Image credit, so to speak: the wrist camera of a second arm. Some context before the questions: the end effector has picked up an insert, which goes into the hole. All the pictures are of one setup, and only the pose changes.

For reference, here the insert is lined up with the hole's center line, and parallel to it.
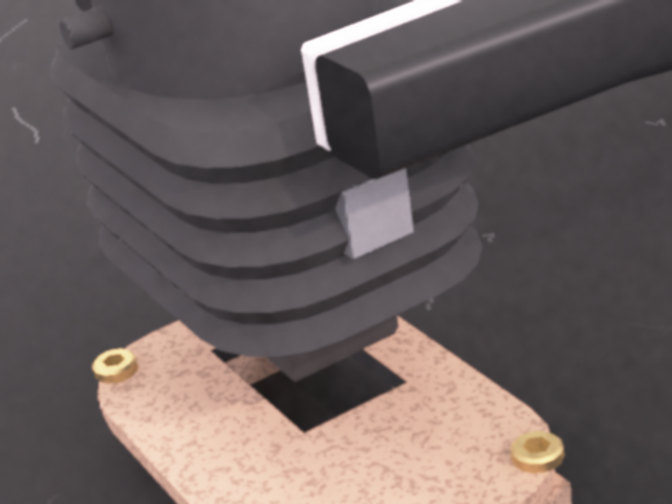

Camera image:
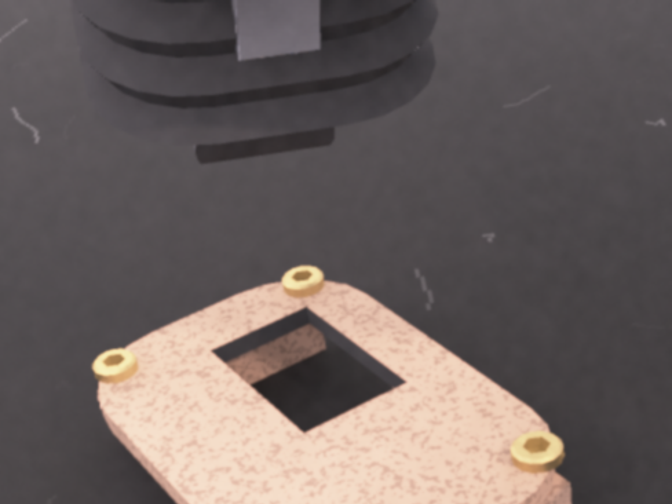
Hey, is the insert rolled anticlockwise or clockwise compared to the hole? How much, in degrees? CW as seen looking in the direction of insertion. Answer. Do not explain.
clockwise, 20 degrees
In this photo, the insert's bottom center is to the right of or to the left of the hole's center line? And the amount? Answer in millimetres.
left, 0.7 mm
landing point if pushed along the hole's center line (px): [298, 355]
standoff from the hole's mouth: 37.9 mm

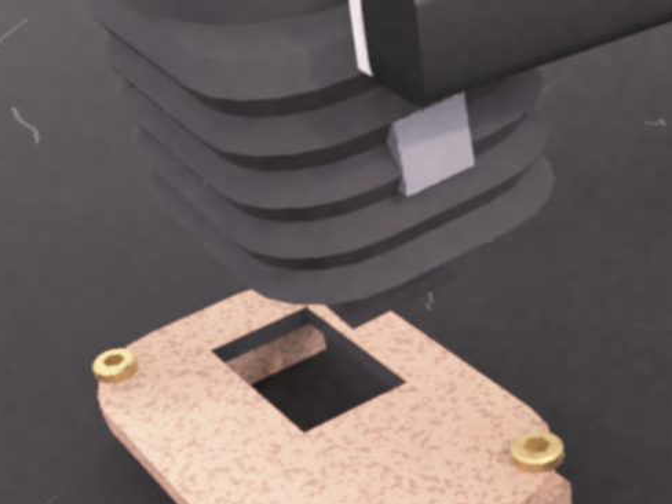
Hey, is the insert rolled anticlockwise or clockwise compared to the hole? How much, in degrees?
clockwise, 4 degrees
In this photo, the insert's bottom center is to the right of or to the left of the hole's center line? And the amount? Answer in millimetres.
right, 8.9 mm
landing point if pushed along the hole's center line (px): [375, 381]
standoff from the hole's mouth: 18.0 mm

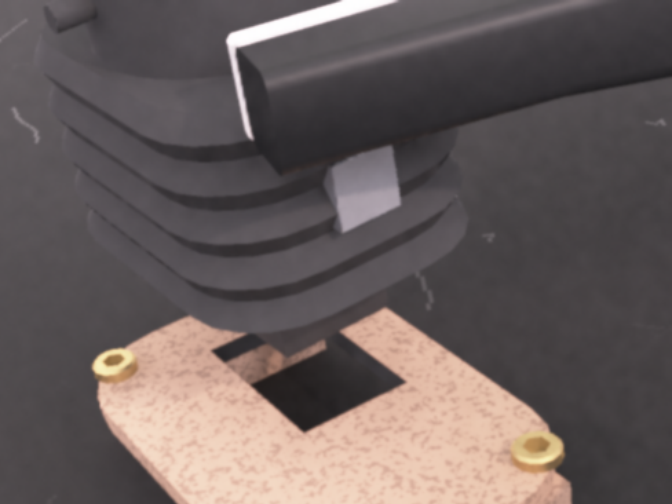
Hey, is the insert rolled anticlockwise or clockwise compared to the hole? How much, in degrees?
anticlockwise, 2 degrees
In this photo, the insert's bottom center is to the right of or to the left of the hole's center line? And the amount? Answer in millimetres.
left, 0.8 mm
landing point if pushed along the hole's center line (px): [297, 353]
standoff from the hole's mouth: 9.0 mm

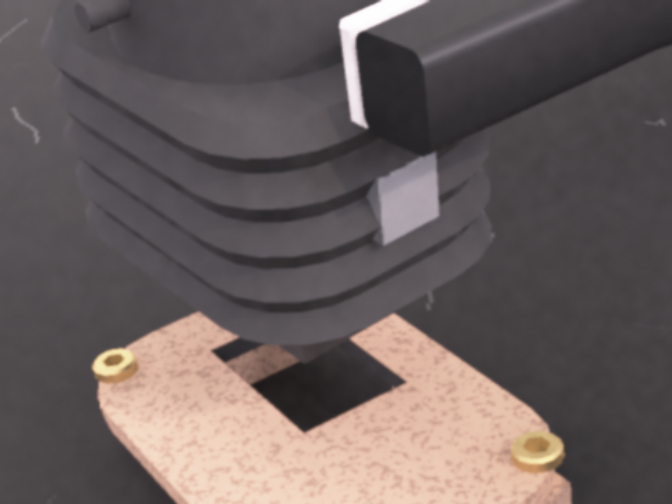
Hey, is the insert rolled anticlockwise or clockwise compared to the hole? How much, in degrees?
anticlockwise, 6 degrees
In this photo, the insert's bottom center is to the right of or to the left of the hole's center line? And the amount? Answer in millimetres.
right, 0.1 mm
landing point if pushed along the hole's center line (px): [305, 365]
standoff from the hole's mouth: 10.8 mm

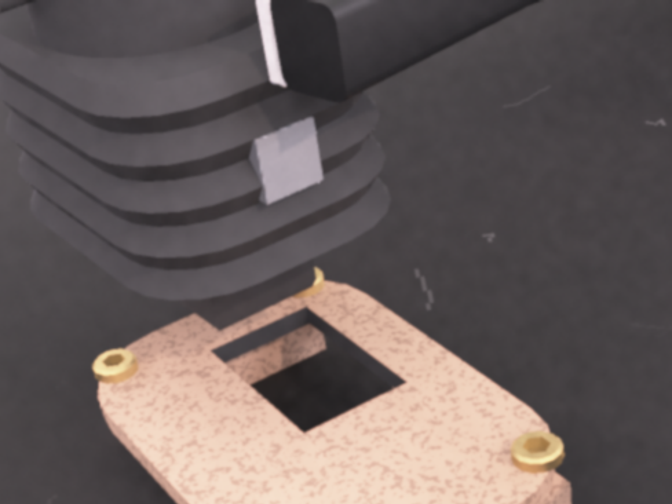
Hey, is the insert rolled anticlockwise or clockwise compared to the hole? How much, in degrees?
anticlockwise, 3 degrees
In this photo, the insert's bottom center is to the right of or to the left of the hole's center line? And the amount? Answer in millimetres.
left, 8.9 mm
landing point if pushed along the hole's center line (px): [232, 326]
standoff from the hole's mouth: 8.1 mm

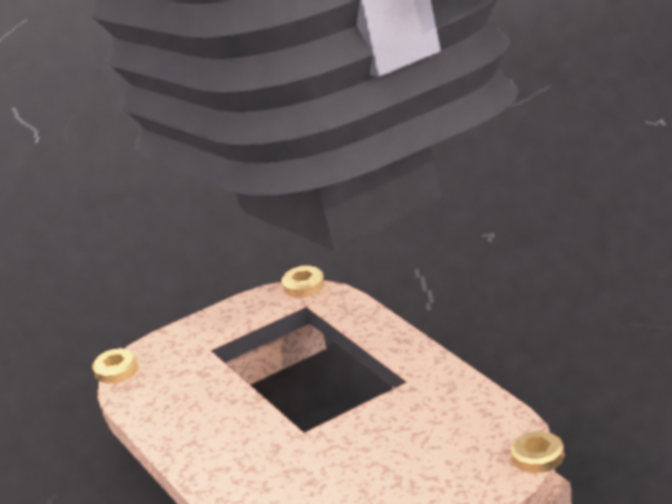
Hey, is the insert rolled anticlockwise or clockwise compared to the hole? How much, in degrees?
0 degrees
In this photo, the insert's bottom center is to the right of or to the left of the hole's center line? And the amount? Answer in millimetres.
right, 7.8 mm
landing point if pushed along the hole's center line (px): [358, 338]
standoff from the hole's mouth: 19.9 mm

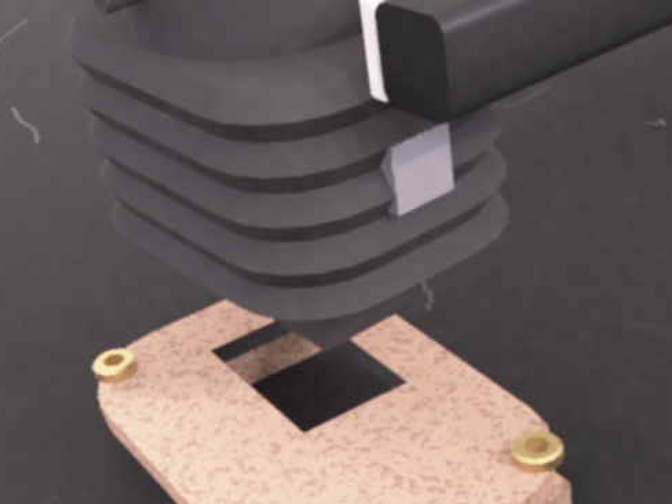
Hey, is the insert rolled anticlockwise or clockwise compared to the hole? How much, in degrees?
anticlockwise, 6 degrees
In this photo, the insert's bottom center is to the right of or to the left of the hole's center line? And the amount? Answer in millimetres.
right, 3.1 mm
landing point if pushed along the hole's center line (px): [326, 356]
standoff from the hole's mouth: 10.1 mm
